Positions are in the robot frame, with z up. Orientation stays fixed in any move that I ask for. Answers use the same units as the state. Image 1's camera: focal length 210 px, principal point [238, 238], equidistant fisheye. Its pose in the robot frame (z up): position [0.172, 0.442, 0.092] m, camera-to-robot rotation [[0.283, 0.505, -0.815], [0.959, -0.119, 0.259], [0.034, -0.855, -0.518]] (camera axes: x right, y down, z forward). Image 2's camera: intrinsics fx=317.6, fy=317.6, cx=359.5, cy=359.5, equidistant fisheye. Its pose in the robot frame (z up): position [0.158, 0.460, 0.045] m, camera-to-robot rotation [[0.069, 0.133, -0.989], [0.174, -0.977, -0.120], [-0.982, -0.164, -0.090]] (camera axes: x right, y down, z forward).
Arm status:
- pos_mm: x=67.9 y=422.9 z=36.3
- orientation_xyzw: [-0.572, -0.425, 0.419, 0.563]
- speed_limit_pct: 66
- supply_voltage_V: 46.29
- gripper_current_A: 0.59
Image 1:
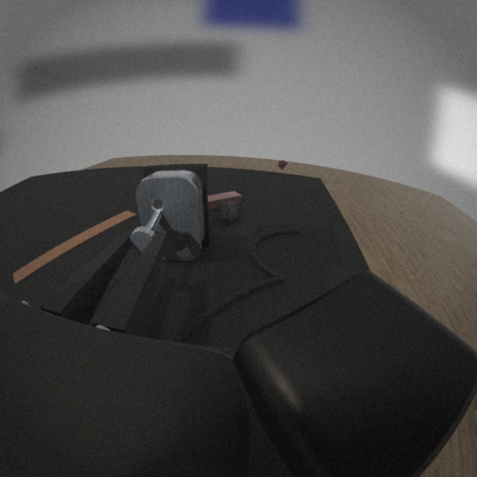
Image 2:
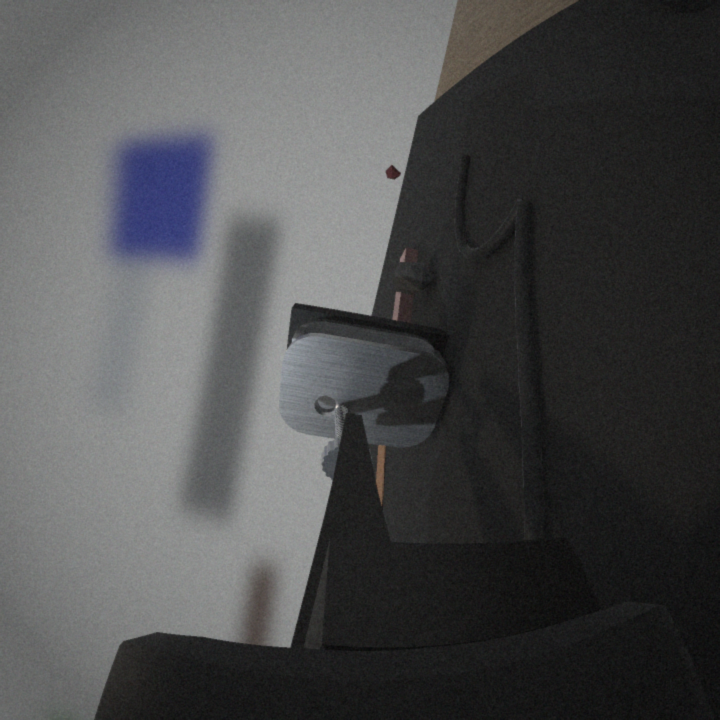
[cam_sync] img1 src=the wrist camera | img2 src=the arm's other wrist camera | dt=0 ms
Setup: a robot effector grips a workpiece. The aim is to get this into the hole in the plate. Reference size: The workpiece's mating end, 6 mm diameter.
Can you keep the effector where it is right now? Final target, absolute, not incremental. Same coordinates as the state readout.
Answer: x=67.9 y=422.9 z=36.3
